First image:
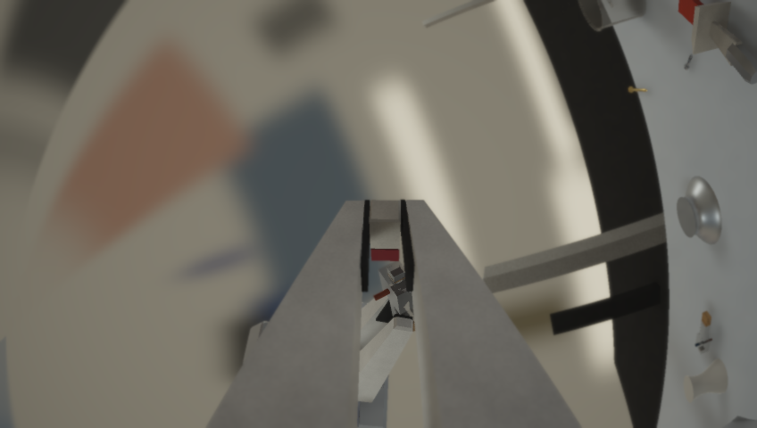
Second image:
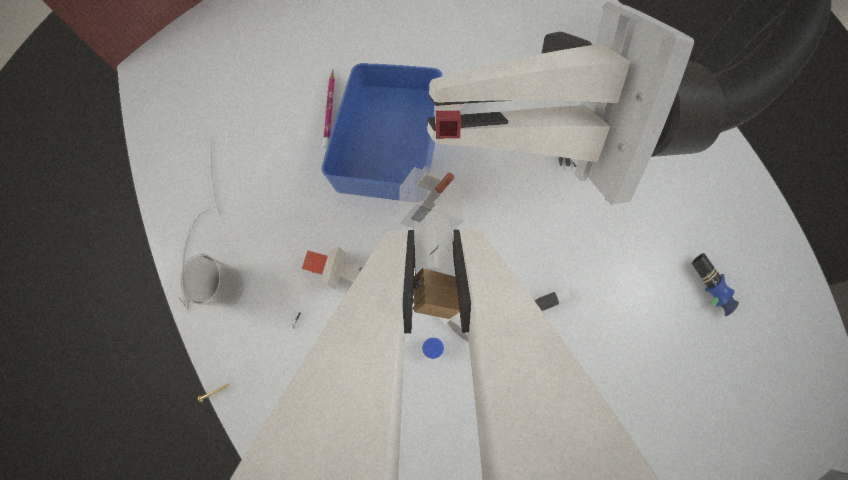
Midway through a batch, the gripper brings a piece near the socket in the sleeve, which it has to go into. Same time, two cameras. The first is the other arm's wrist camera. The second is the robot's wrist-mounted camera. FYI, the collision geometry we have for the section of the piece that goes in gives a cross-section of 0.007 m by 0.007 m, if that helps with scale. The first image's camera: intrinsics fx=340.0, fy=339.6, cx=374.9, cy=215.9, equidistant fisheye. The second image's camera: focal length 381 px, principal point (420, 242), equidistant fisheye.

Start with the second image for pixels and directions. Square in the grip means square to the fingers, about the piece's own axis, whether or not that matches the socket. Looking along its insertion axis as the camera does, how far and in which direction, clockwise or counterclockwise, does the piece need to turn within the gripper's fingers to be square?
It needs to turn 31° counterclockwise in the fingers.

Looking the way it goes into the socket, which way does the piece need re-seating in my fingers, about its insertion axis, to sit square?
Counterclockwise

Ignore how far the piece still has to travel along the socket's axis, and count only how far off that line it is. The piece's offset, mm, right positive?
-9.8 mm

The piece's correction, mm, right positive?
9.8 mm

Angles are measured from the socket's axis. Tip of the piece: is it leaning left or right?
Left.

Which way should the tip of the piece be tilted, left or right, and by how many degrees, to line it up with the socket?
Right, 2 degrees

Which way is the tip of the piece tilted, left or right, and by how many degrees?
Left, 2 degrees

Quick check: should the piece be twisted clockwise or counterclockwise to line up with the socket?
counterclockwise

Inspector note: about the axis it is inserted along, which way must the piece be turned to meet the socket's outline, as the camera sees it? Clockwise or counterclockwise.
counterclockwise

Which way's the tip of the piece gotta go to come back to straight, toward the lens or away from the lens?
Away

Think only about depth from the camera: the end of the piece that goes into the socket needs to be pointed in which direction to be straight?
Away from the camera

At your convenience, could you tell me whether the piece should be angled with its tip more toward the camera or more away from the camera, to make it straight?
Away

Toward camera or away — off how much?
4.3 mm away from the camera.
